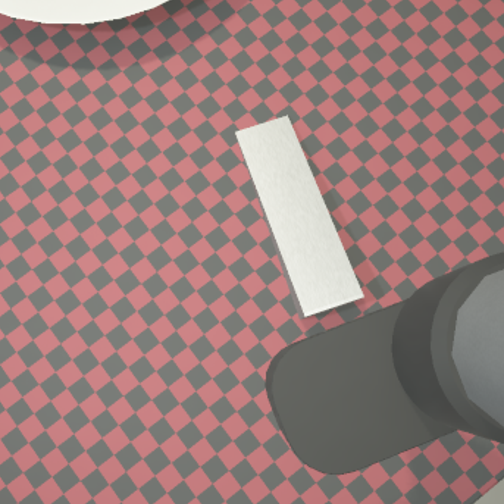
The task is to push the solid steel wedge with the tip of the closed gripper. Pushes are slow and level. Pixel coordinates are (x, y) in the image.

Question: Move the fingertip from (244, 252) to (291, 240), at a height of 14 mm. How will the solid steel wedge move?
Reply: It slides along with almost no turn.
